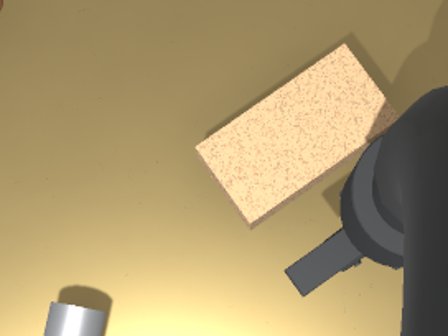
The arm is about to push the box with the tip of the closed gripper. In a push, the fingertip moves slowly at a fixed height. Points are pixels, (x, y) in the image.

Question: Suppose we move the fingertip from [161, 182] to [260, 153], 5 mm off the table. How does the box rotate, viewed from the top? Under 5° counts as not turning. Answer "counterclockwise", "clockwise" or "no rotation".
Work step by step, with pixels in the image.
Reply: In the image, it goes mostly right.
The center of mass is at [296, 138]. Projected to the push's height, it's at [295, 143].
The push's line passes through the center of mass.
Pushing right, through the center of mass, slides it with almost no turn.
Answer: no rotation
